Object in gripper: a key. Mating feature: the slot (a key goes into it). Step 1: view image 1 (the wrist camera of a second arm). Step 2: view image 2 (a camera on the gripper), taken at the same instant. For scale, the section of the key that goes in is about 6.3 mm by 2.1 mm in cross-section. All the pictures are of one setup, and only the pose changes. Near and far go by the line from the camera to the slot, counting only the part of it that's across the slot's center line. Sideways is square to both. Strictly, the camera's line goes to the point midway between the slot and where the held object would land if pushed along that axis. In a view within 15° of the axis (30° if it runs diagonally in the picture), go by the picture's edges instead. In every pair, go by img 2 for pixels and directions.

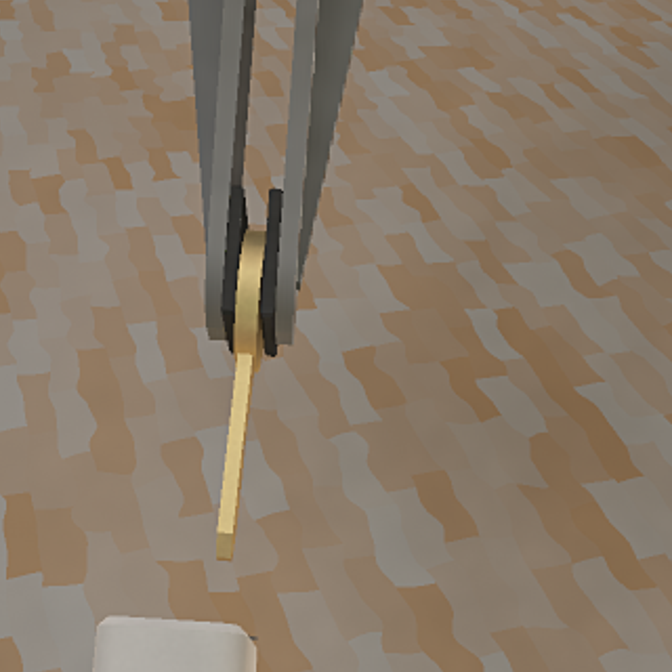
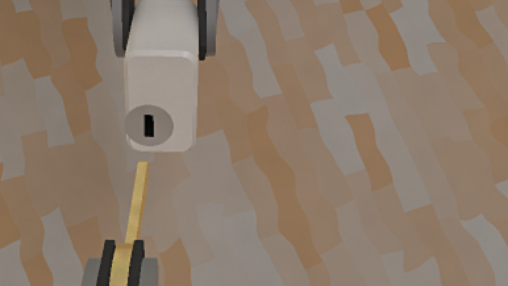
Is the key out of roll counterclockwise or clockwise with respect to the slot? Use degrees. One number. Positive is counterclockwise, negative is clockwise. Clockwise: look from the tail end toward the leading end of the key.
1

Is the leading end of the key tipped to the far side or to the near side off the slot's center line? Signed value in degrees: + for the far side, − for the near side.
-4

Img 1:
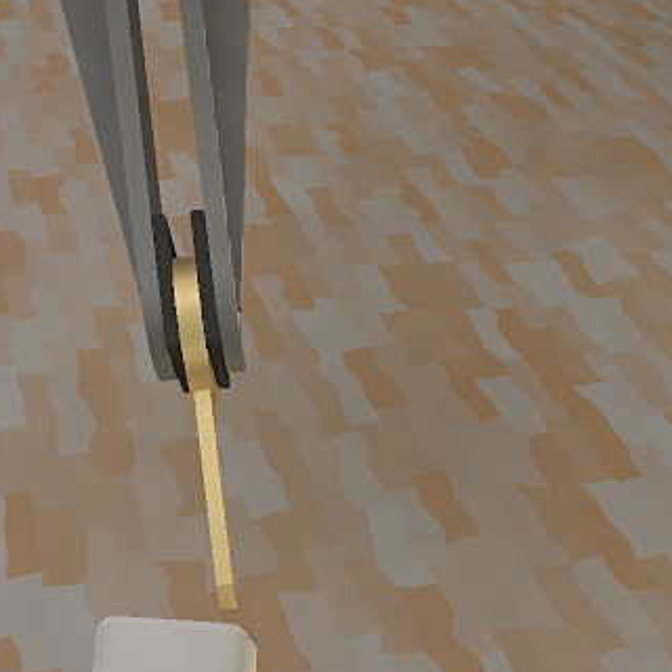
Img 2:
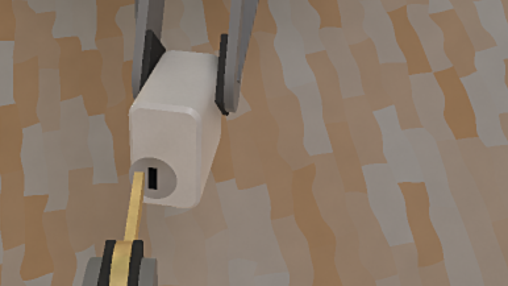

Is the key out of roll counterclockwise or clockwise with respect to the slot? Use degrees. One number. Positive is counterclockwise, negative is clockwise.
0
